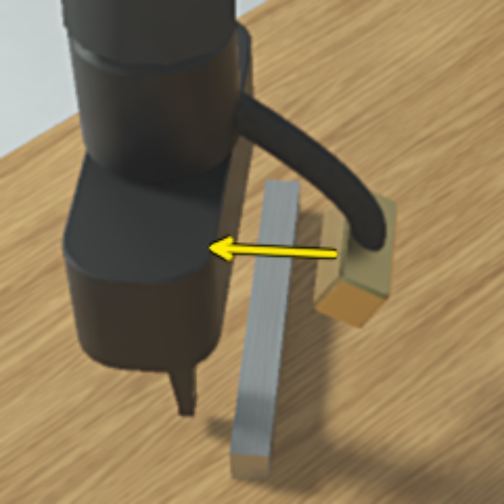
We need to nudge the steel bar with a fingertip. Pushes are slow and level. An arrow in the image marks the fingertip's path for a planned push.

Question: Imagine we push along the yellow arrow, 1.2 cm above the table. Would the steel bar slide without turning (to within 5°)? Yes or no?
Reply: No
